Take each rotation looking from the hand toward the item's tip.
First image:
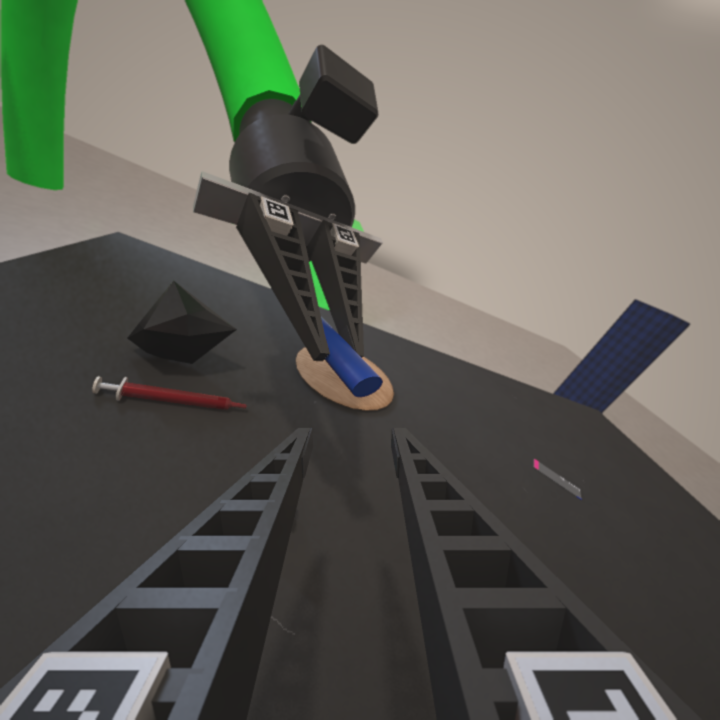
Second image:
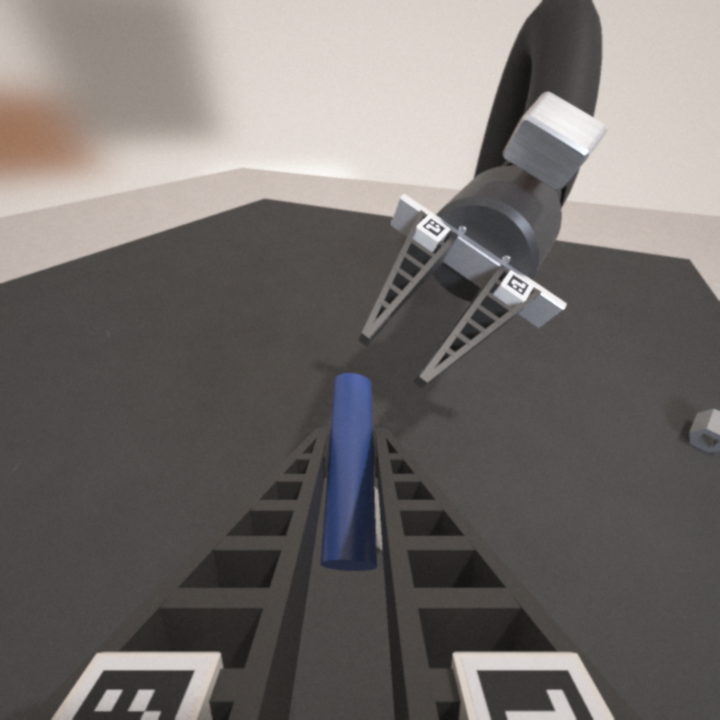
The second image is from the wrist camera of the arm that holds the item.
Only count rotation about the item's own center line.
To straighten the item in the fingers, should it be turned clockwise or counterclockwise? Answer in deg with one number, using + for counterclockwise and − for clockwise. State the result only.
16.9
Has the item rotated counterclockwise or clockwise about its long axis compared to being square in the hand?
Clockwise
